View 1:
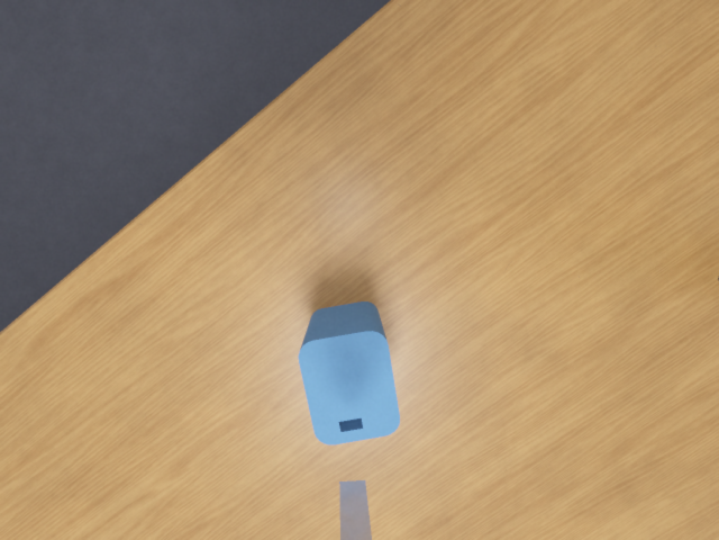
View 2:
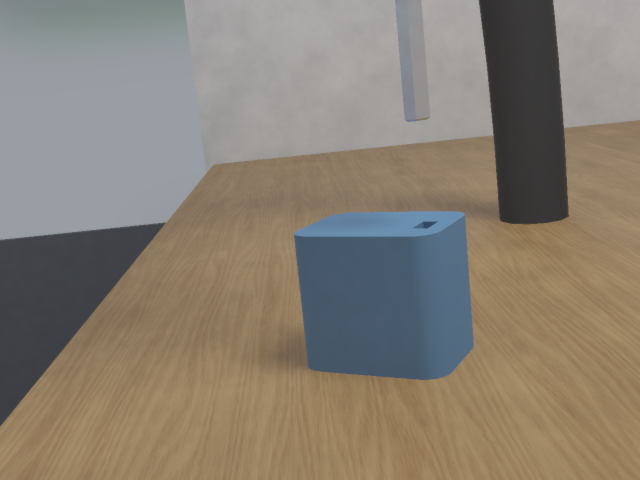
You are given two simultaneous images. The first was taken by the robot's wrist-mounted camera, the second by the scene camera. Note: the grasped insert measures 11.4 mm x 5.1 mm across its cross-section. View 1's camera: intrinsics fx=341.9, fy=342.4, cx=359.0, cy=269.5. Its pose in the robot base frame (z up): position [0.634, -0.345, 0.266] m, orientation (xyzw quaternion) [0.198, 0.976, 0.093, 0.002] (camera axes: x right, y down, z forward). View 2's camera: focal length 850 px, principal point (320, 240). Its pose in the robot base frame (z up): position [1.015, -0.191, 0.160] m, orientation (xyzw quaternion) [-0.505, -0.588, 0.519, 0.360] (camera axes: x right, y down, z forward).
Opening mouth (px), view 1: (351, 425)
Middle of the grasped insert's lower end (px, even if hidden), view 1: (352, 484)
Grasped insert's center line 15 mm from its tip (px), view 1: (354, 513)
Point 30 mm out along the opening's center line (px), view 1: (351, 464)
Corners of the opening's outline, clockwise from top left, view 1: (338, 421), (361, 417), (363, 428), (340, 432)
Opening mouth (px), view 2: (425, 224)
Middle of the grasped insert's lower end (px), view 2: (417, 120)
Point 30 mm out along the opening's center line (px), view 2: (419, 150)
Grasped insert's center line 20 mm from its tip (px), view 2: (413, 69)
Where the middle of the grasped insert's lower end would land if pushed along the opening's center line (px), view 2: (425, 224)
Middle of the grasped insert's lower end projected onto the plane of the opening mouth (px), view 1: (351, 425)

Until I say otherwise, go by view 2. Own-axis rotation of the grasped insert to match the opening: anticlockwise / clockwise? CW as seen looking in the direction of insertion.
Anticlockwise

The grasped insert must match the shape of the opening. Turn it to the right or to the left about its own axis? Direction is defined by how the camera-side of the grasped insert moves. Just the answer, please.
Right

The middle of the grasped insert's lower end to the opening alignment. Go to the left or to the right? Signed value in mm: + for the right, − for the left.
0

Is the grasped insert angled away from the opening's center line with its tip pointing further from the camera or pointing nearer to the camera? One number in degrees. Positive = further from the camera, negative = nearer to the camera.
-2

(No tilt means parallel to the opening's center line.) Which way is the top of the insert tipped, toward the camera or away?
away
